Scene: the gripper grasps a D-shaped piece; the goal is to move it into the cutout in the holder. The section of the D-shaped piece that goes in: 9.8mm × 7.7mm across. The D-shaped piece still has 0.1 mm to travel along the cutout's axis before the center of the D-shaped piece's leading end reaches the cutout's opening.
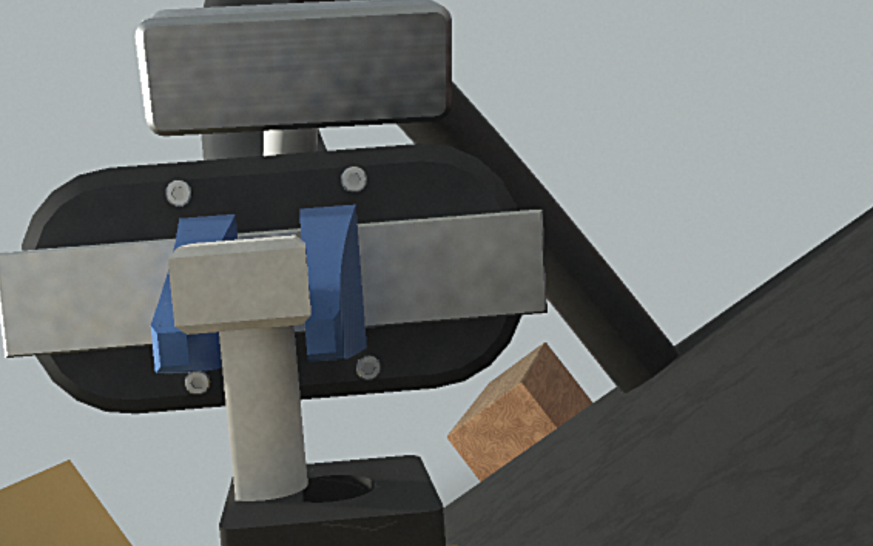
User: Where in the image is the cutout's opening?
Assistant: (329, 488)

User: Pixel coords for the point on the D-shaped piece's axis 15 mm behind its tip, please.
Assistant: (250, 352)

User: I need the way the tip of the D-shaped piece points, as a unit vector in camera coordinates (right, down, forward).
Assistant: [0.08, 0.99, 0.13]

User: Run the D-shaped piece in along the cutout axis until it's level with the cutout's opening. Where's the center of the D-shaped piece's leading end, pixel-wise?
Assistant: (263, 488)

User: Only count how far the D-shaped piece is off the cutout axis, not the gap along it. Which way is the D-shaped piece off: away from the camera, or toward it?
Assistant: away

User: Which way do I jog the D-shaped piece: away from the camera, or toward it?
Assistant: toward

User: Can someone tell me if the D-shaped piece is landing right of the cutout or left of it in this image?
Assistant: It's landing left of it.

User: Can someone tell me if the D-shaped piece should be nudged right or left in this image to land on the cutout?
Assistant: It should be nudged right.
